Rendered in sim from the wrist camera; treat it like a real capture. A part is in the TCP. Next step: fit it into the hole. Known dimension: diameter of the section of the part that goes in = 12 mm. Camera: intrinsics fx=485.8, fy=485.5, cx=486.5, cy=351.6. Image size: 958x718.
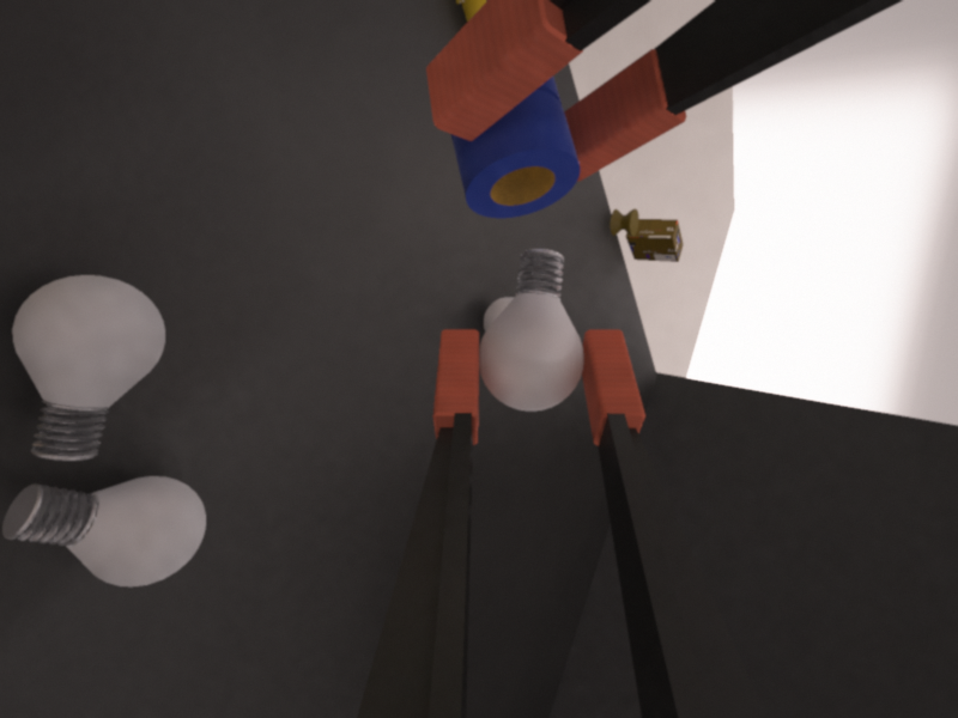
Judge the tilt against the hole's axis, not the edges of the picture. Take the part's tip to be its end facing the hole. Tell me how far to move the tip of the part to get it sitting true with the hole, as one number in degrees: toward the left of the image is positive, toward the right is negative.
20.1°

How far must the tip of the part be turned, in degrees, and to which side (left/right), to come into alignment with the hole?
20.1 degrees, left

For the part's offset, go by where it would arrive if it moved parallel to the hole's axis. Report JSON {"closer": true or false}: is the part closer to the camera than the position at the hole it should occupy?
{"closer": false}

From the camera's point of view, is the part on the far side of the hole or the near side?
The far side

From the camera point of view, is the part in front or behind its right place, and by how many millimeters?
Behind, 33 mm
